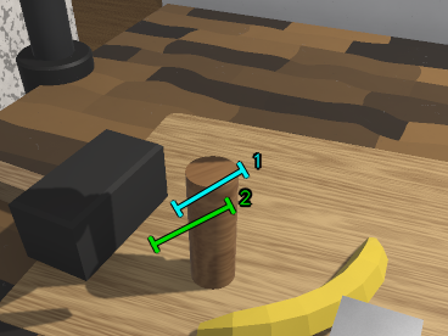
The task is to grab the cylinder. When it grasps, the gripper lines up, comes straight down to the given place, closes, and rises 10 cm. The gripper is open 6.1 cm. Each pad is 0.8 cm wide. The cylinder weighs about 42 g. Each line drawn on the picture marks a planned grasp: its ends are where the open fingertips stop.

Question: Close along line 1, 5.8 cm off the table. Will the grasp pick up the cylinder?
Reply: No.
